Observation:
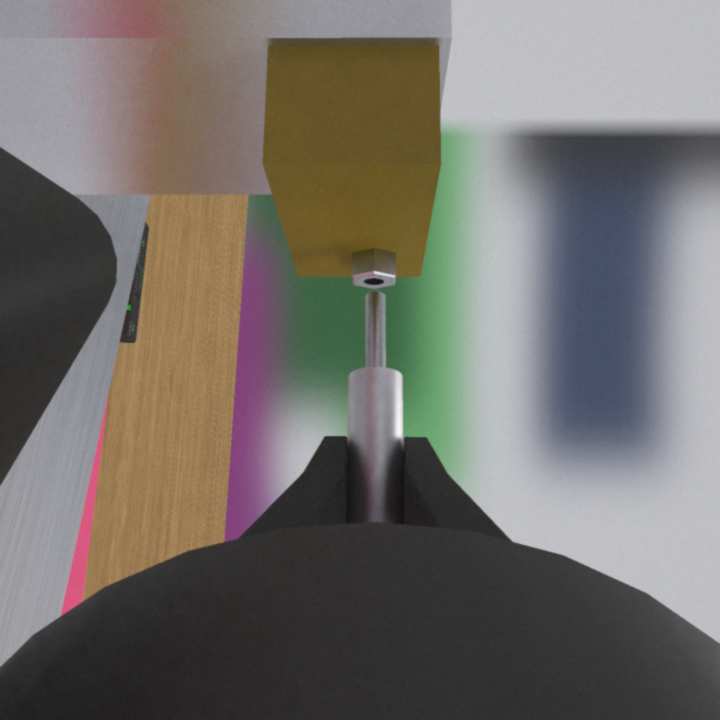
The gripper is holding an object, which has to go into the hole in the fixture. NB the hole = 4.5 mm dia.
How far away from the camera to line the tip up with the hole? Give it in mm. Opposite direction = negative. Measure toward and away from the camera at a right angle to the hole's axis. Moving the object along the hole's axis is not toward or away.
8
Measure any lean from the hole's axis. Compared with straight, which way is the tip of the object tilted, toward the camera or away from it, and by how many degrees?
Away from the camera, 9°
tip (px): [375, 293]
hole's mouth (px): [373, 281]
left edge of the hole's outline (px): [363, 281]
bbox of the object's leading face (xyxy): [368, 290, 382, 296]
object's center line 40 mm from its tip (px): [375, 490]
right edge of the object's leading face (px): [382, 293]
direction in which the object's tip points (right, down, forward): [0.01, -0.93, 0.38]
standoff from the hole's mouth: 6 mm
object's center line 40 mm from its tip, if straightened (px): [374, 495]
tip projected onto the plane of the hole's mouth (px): [375, 267]
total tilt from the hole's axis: 9°
